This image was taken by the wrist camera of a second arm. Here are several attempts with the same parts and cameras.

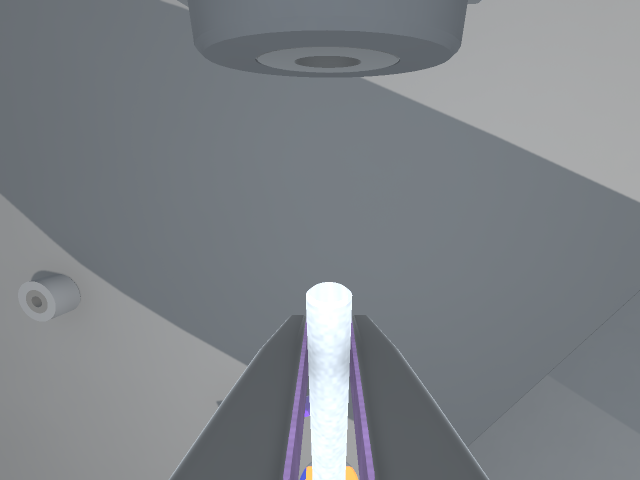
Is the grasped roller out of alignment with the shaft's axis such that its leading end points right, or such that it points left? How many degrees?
0°
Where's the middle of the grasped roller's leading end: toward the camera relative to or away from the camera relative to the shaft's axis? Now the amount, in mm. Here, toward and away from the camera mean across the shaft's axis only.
0.0 mm
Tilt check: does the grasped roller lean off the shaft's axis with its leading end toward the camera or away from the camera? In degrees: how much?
0°
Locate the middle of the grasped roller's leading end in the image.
(327, 62)
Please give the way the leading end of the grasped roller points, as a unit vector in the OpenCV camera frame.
[0.00, 0.91, 0.40]

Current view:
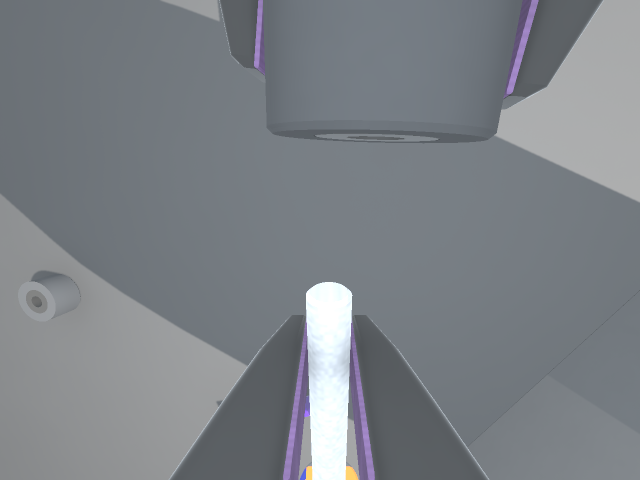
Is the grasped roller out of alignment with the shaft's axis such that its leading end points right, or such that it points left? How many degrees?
left, 1°
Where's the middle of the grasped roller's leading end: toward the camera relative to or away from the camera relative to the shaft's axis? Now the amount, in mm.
away, 2.6 mm
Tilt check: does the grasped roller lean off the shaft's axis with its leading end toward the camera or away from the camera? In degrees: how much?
toward, 6°
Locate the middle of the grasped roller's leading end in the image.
(375, 138)
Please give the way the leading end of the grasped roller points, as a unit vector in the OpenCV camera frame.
[-0.03, 0.95, 0.31]

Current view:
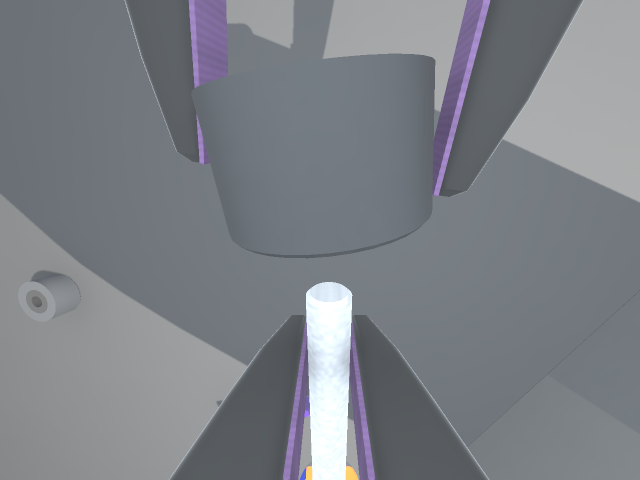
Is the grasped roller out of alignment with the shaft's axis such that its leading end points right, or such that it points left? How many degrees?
right, 7°
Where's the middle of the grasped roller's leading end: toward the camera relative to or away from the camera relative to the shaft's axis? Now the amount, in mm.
away, 1.6 mm
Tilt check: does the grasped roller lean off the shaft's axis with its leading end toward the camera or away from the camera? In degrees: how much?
0°
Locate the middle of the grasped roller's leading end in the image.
(329, 218)
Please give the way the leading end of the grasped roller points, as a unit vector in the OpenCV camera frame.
[0.12, 0.91, 0.40]

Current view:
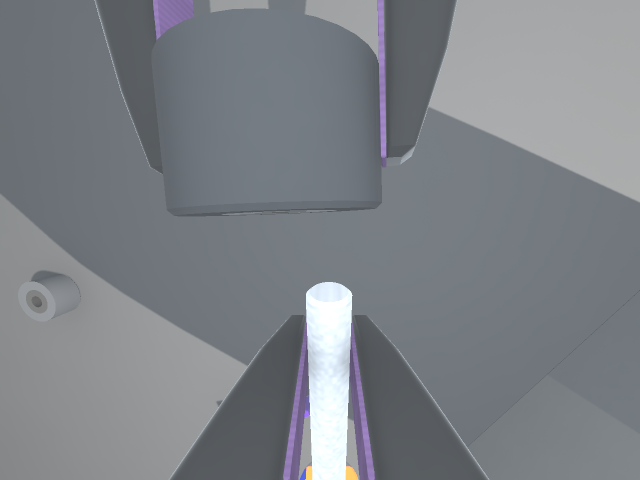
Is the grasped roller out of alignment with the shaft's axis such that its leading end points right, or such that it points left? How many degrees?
right, 1°
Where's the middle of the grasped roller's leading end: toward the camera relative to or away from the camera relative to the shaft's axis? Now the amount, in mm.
away, 1.0 mm
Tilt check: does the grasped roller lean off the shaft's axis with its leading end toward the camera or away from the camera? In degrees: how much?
toward, 18°
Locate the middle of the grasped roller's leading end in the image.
(280, 212)
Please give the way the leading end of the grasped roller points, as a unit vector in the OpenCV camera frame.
[0.04, 0.99, 0.11]

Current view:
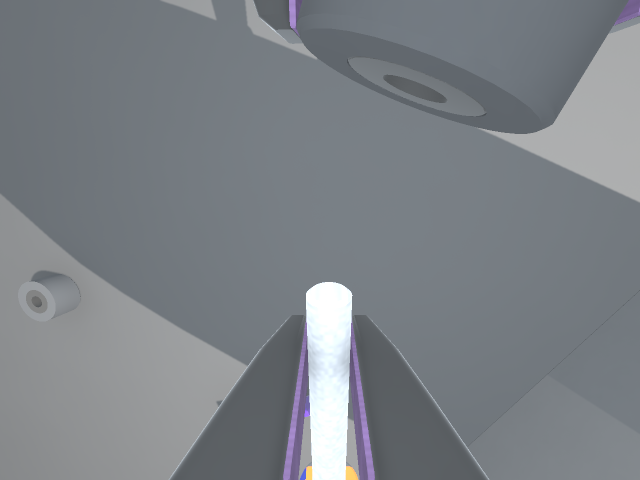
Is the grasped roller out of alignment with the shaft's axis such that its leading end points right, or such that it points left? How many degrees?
left, 20°
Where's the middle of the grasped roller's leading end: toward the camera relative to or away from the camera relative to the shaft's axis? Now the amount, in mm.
toward, 1.2 mm
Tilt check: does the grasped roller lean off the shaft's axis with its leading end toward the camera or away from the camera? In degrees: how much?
toward, 3°
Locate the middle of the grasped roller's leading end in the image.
(414, 89)
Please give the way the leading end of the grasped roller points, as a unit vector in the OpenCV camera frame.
[-0.35, 0.86, 0.37]

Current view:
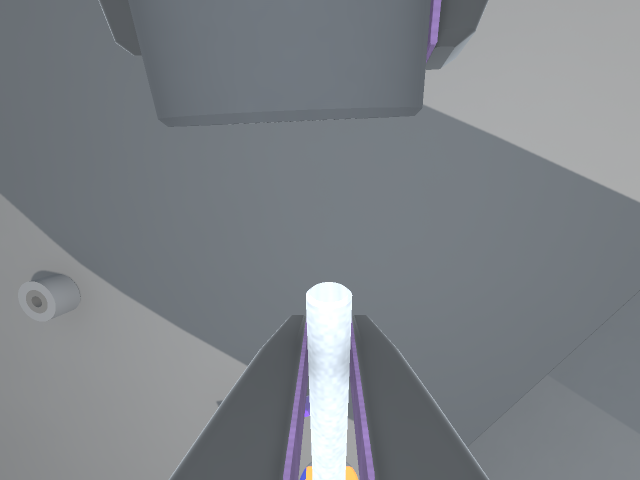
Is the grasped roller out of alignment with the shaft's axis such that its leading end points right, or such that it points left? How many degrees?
right, 2°
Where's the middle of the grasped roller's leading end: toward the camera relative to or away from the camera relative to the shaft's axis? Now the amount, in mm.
toward, 2.6 mm
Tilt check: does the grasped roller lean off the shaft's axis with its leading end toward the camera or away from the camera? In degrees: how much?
0°
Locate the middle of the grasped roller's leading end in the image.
(295, 121)
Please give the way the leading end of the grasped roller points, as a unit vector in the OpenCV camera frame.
[0.04, 0.91, 0.40]
